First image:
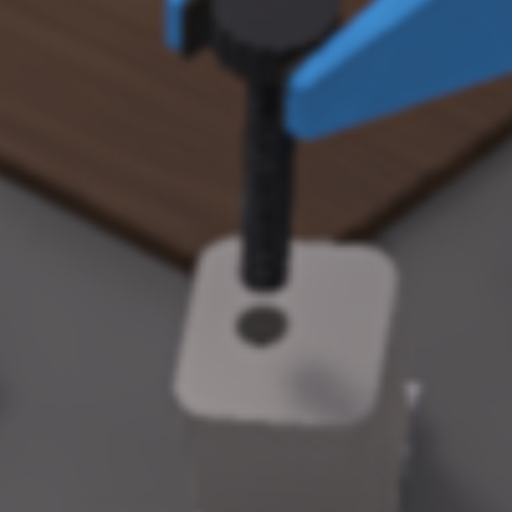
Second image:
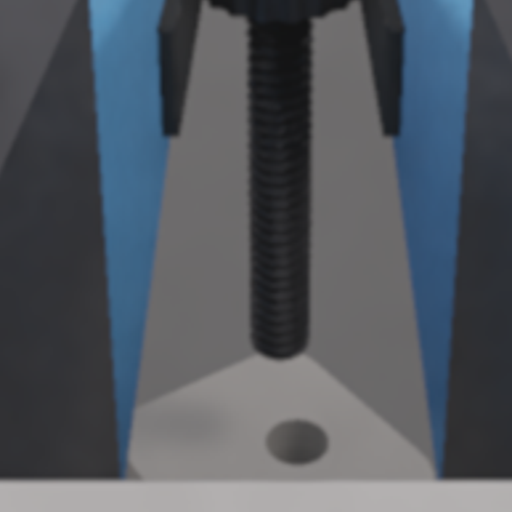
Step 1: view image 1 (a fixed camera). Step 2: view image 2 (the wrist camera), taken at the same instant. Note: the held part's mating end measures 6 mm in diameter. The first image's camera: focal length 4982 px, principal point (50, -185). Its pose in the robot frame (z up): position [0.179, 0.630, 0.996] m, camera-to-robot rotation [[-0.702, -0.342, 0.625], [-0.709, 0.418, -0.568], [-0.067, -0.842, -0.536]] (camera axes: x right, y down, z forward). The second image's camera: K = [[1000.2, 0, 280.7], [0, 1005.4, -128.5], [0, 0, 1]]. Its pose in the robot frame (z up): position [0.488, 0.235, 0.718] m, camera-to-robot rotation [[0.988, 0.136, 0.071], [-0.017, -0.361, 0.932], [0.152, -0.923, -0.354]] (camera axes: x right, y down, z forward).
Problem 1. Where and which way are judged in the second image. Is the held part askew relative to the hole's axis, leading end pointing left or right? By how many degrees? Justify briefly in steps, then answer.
Leading end at (280, 339)
30 mm back along its center line: (279, 61)
If it were straight, that would be at (281, 39)
The difference has a component of 0.5 px left
At about 11.13 px/mm, that's 0.5 / 11.13 = 0.0 mm
Its back end leans asin(0.0 / 30) = 0° that way
Answer: 0°
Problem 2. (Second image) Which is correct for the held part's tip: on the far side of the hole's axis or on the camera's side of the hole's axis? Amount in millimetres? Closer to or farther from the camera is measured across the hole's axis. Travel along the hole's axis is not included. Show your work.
The second image: leading end at (280, 339), hole at (297, 441)
The first image: leading end at (264, 278), hole at (262, 325)
Let g be the gap along the axis, d the offset away from the second image's camera, and s the offset to the right in the second image
s ≈ -1.7 mm
In the second image it looks 8.5 mm out along the axis: 0.78 g + 0.62 d + 0.01 s = 8.5
In the first image it looks 5.3 mm out along the axis: 0.6 g - 0.5 d + 0.62 s = 5.3
Solving: g = 10.8 mm, d = 0.2 mm
Answer: 0.2 mm to the far side
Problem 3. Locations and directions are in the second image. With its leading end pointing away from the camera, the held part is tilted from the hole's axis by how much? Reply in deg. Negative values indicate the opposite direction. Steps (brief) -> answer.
Leading end at (280, 339)
30 mm back along its center line: (279, 61)
If it were straight, that would be at (281, 39)
The difference has a component of 17.7 px towards the camera
At about 3.68 px/mm, that's 17.7 / 3.68 = 4.8 mm
Its back end leans asin(4.8 / 30) = 9° that way, so its leading end points away from the camera
Answer: 9
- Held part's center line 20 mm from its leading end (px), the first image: (269, 154)
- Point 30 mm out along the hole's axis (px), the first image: (239, 165)
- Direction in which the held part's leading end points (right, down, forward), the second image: [0.00, 0.95, 0.31]
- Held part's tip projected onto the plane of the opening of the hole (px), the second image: (279, 440)
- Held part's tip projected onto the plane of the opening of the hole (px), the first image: (271, 334)
